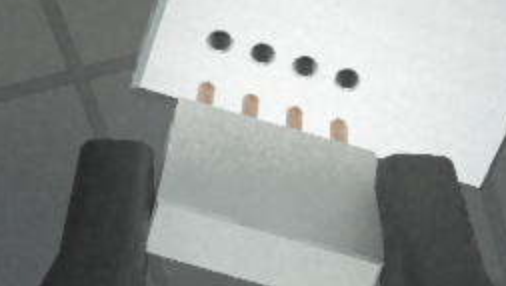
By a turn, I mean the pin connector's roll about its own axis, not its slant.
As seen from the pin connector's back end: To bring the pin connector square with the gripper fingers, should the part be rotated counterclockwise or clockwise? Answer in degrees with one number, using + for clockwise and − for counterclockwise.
-13

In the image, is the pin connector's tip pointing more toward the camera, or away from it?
away
